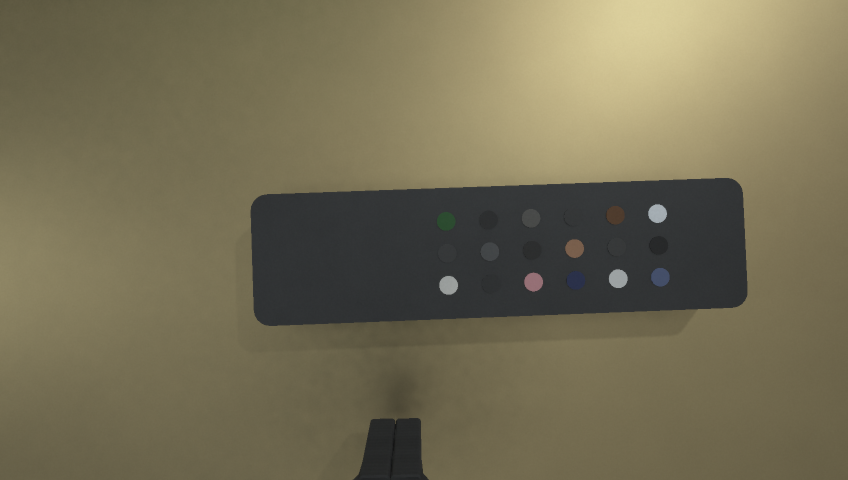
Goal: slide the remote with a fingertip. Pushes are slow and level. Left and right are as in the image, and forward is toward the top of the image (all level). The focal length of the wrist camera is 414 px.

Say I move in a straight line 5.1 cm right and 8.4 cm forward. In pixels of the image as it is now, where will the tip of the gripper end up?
(526, 216)

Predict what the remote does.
It slides along with almost no turn.
